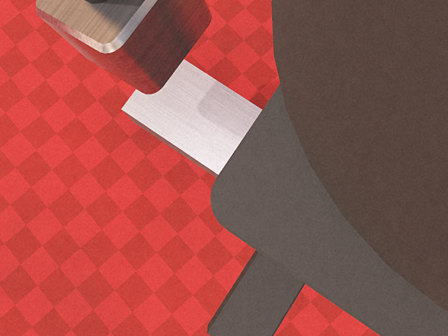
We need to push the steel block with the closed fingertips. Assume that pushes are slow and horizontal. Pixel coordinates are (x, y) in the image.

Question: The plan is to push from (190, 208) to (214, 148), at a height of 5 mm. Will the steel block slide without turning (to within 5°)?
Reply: No.
